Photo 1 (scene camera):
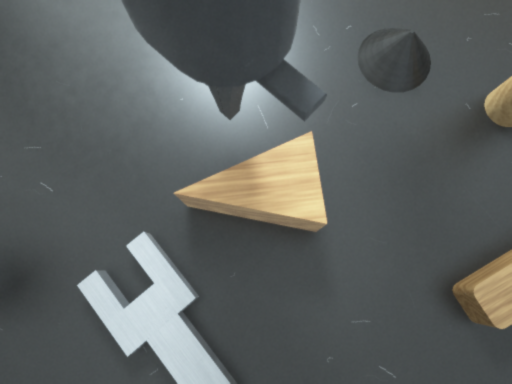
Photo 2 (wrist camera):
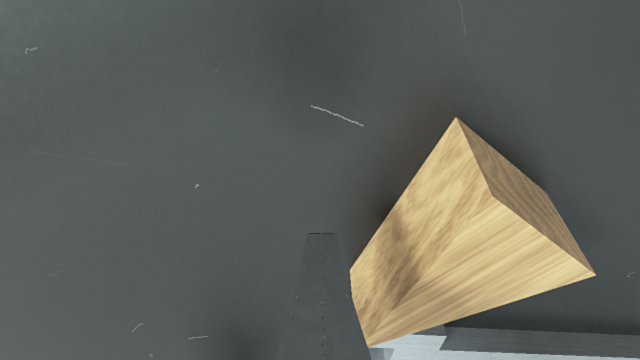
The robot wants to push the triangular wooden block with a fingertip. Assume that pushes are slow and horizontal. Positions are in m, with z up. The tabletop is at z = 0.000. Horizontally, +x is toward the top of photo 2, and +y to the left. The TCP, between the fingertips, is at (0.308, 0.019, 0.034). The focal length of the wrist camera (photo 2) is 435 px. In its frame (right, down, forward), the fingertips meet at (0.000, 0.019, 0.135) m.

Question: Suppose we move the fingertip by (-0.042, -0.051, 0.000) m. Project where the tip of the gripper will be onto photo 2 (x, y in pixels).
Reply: (456, 313)

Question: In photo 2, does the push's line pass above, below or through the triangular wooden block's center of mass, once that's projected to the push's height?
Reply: Below it

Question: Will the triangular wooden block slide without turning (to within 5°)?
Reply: No

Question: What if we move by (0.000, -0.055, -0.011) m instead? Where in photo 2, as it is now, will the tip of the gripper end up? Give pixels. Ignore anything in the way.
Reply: (487, 214)
